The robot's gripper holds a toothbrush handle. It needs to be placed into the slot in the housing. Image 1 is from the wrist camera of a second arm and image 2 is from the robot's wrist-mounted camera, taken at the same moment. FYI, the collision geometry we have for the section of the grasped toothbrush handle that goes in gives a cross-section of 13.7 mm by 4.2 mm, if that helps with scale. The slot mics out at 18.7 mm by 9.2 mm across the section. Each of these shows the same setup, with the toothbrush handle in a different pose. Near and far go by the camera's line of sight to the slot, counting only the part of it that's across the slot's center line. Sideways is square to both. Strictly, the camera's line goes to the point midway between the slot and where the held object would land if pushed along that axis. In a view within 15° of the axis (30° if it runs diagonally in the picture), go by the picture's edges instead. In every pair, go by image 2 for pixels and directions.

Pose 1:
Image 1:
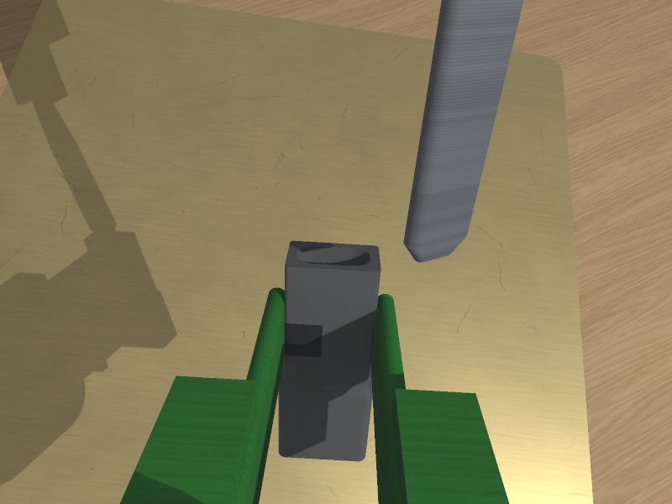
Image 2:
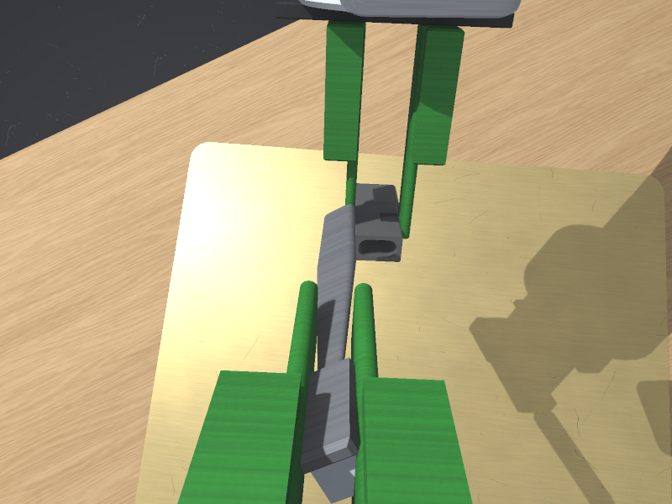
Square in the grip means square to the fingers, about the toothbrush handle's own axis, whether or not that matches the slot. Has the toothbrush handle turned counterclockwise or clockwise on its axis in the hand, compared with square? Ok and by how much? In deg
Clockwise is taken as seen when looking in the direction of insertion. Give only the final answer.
29° counterclockwise
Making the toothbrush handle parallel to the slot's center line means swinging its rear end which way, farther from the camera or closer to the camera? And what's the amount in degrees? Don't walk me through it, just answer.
7° farther
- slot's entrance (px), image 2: (377, 248)
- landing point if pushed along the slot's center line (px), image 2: (340, 197)

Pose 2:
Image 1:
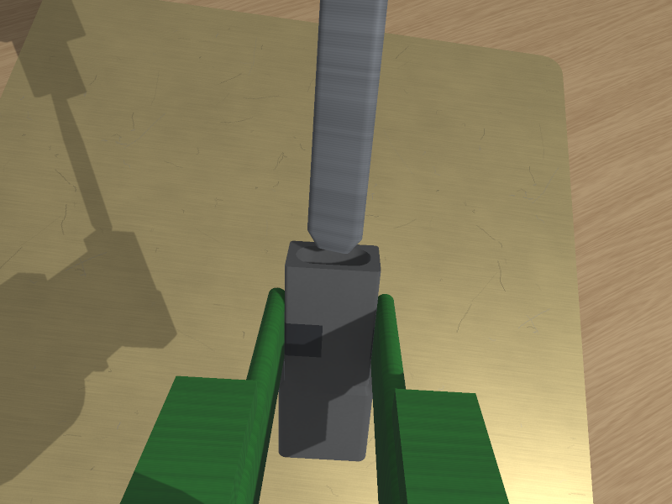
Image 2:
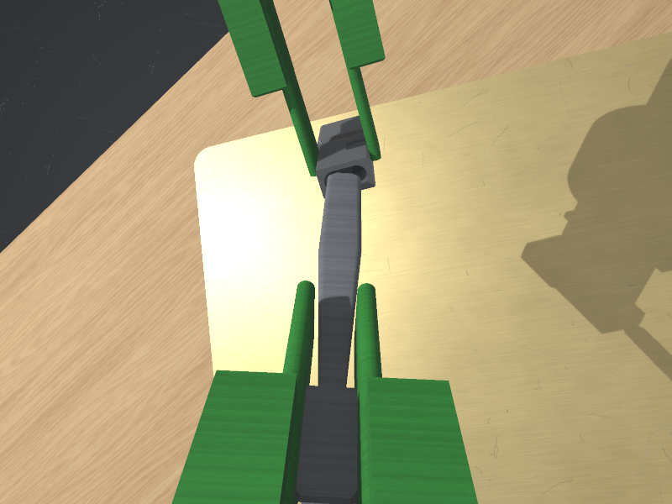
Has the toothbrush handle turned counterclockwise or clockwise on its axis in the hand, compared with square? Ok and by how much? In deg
0°
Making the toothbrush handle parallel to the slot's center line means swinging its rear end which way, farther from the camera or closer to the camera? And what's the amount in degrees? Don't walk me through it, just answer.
2° closer
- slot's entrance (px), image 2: (345, 178)
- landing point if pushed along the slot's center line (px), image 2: (344, 173)

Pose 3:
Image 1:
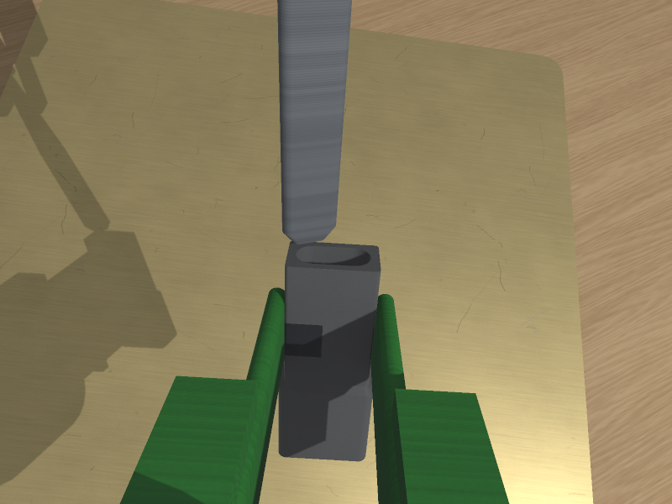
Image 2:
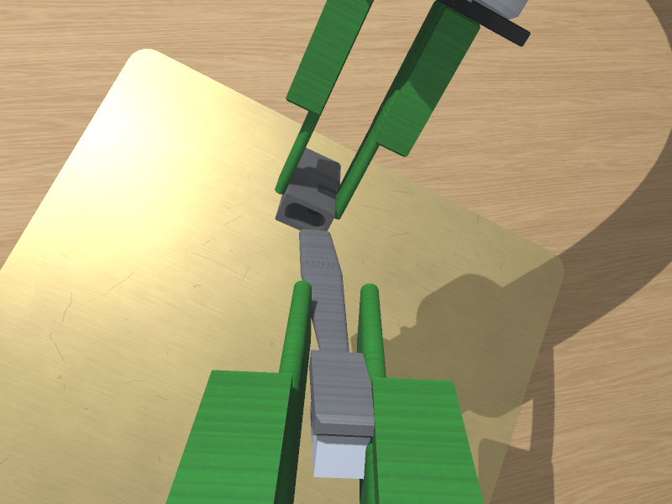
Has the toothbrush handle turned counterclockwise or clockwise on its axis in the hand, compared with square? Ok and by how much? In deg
4° clockwise
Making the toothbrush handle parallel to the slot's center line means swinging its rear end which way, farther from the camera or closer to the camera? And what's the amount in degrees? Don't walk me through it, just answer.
14° farther
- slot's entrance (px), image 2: (305, 217)
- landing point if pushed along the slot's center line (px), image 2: (314, 230)

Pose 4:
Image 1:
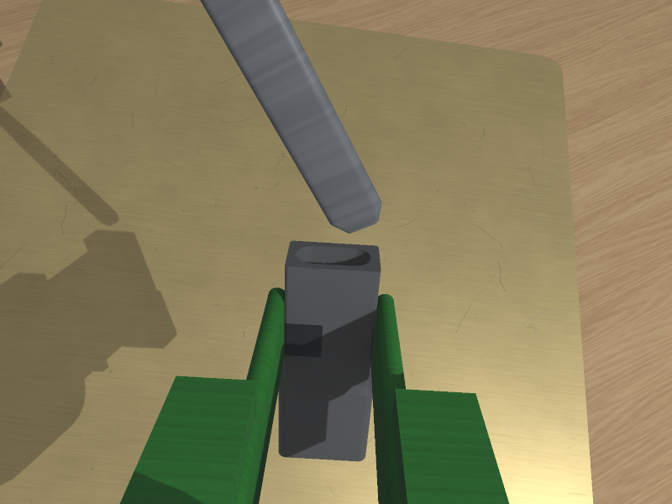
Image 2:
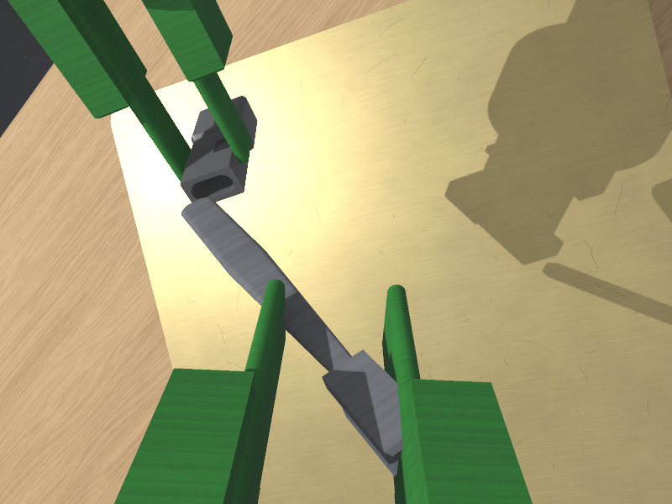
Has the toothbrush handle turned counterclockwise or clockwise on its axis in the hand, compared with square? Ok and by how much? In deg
21° counterclockwise
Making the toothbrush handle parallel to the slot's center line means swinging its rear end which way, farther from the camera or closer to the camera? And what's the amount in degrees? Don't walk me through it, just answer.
23° farther
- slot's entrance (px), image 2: (212, 188)
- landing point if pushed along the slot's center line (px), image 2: (197, 192)

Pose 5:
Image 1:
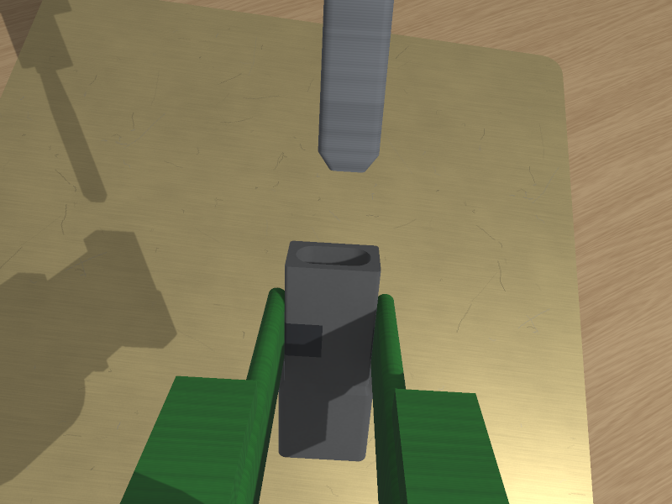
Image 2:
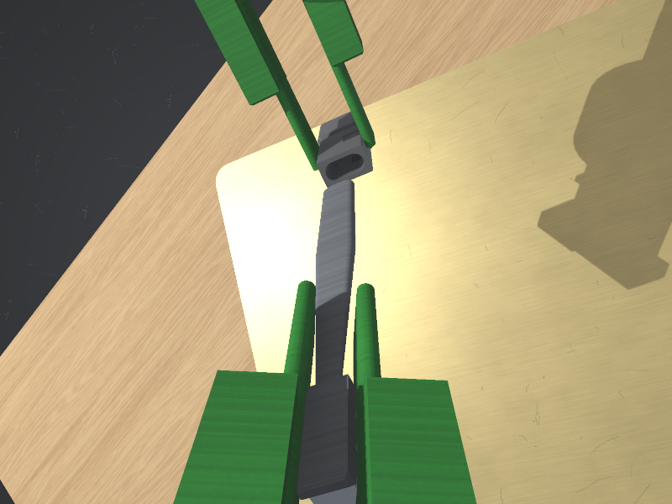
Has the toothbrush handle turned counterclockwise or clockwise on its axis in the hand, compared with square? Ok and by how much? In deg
26° counterclockwise
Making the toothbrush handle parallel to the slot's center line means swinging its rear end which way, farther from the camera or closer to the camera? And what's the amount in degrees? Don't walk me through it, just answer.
0°
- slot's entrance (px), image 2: (344, 167)
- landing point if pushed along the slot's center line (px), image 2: (340, 167)
